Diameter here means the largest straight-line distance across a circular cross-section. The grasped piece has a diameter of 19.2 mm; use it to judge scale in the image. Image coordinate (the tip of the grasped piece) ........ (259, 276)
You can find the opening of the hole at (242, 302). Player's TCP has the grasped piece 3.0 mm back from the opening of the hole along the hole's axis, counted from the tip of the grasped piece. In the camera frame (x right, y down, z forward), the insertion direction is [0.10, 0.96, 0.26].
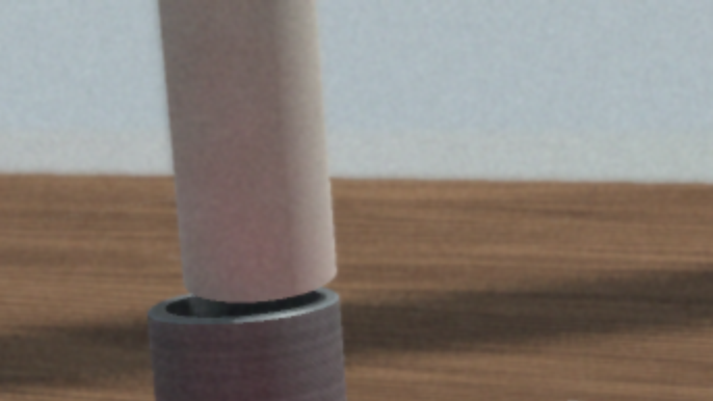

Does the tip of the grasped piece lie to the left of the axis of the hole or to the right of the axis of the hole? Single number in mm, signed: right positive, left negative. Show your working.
Tip at (259, 276), hole at (242, 302)
Gap along the axis ≈ 3.0 mm
Pushed straight in, it lands at (261, 300)
Its miss has a component of 19.1 px right
Scale that way ≈ 7.98 px/mm
Offset = 19.1 / 7.98 = 2.4 mm
So: +2.4

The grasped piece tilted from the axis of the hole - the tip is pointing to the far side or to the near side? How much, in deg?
far side, 9°

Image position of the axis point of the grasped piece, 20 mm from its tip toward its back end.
(246, 122)

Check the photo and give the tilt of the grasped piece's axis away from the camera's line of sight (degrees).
72°

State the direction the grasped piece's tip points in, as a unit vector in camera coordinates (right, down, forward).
[0.11, 0.91, 0.40]
